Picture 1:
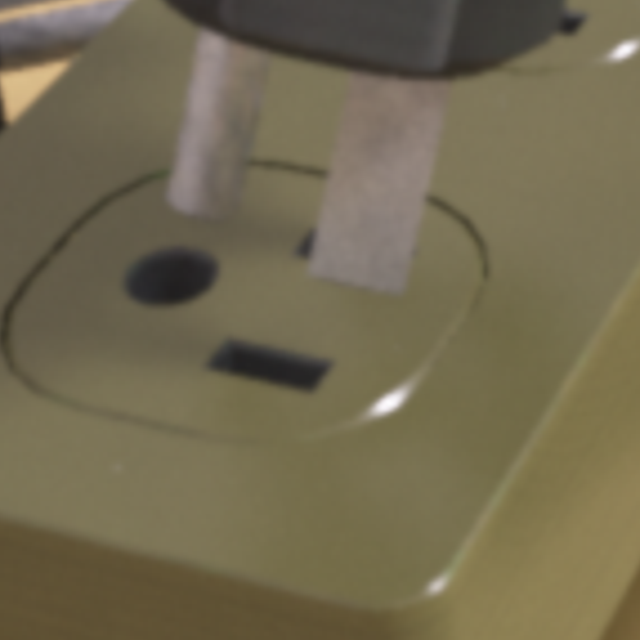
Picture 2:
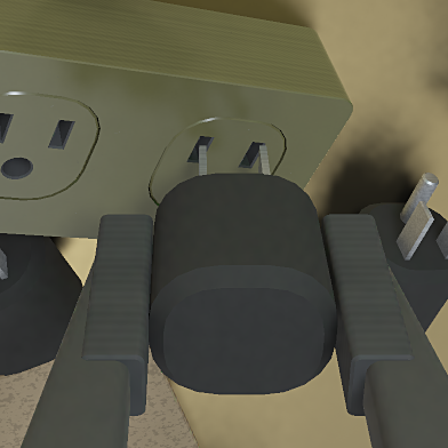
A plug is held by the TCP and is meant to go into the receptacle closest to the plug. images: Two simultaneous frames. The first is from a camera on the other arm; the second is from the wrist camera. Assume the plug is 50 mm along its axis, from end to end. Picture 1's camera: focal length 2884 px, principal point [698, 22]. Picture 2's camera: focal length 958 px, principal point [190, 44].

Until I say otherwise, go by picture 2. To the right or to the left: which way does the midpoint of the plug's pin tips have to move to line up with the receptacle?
left

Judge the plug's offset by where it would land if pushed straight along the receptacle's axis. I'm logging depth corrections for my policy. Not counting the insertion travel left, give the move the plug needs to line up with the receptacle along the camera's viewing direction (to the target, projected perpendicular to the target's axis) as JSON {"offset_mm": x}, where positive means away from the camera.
{"offset_mm": 3}

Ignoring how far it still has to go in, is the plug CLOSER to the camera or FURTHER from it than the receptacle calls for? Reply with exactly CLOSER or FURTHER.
CLOSER

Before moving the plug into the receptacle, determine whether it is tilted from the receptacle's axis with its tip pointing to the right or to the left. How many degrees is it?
right, 8.1°

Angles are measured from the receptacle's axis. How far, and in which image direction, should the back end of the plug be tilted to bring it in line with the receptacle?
8.1° to the right

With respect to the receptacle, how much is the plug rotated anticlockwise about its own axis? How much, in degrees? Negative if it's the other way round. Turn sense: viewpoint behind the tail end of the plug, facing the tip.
19.8

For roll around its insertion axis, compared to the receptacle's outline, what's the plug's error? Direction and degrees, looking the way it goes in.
Counterclockwise 19.8°

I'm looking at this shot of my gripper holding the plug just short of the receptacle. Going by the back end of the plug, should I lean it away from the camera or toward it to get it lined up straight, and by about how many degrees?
Away from the camera, 18.8°

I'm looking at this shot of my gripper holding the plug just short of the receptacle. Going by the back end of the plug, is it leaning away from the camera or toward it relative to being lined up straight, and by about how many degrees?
Toward the camera, 18.8°
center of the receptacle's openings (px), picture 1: [246, 292]
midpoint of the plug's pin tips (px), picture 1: [289, 227]
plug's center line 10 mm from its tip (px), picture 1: [318, 92]
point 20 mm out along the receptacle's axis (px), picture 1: [207, 50]
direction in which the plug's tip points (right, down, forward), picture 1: [-0.24, 0.91, 0.34]
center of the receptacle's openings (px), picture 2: [217, 168]
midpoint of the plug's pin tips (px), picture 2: [231, 177]
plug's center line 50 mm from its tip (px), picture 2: [243, 342]
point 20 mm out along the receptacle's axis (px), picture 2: [240, 239]
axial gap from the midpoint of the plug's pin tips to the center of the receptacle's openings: 7 mm
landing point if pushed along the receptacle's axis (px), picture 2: [224, 155]
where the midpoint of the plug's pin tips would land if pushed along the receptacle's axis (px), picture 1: [300, 304]

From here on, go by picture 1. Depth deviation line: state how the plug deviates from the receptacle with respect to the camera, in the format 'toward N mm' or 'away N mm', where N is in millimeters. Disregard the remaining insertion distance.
toward 2 mm

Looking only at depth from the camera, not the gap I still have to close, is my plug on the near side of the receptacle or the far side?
It's on the near side.

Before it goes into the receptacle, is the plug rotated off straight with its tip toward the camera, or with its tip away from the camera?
It's rotated with its tip toward the camera.

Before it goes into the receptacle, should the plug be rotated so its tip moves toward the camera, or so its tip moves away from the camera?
It should be rotated so its tip moves away from the camera.
